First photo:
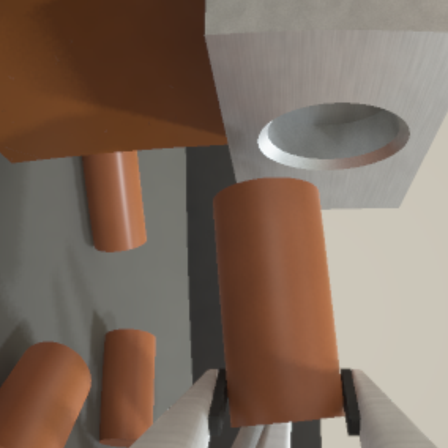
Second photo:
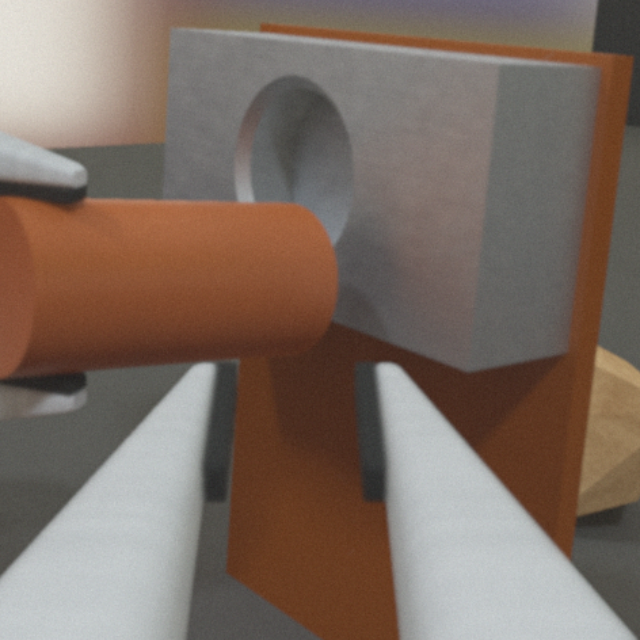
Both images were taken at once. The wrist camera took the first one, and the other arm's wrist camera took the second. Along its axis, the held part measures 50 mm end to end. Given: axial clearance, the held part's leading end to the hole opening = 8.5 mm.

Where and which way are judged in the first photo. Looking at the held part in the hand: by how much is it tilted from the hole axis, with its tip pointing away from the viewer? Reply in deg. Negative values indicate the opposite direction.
0
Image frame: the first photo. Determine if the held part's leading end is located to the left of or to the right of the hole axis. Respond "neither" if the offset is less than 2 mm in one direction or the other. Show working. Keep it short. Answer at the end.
Tip at [266, 198], hole at [334, 140]
Gap along the axis ≈ 8.5 mm
Pushed straight in, it lands at [265, 164]
Its miss has a component of 70.1 px to the left
Scale that way ≈ 4.5 px/mm
Offset = 70.1 / 4.5 = 15.6 mm
Answer: left
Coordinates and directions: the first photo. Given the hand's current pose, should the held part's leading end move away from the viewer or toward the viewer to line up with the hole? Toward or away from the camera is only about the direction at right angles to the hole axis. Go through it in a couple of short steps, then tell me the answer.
The first photo: tip at [266, 198], hole at [334, 140]
The second photo: tip at [288, 278], hole at [290, 172]
Let g be the gap along the axis, d the offset away from the first photo's camera, and s the offset to the right in the first photo
s ≈ -15.6 mm
In the first photo it looks 12.1 mm out along the axis: 0.9 g + 0.44 d + 0.03 s = 12.1
In the second photo it looks 1.0 mm out along the axis: 0.78 g - 0.61 d - 0.09 s = 1.0
Solving: g = 8.4 mm, d = 11.4 mm
Answer: toward
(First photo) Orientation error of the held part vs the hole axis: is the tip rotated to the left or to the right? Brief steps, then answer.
Tip at [266, 198]
50 mm back along its center line: [288, 421]
If it were straight, that would be at [273, 422]
The difference has a component of 14.7 px to the right
At about 4.72 px/mm, that's 14.7 / 4.72 = 3.1 mm
Its back end leans asin(3.1 / 50) = 4° that way, so its tip points to the left
Answer: left
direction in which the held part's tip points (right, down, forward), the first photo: [-0.10, -0.98, 0.18]
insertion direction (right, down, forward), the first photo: [-0.04, -0.98, 0.17]
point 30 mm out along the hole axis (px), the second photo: [137, 178]
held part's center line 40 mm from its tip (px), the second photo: [62, 285]
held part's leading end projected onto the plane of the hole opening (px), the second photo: [328, 274]
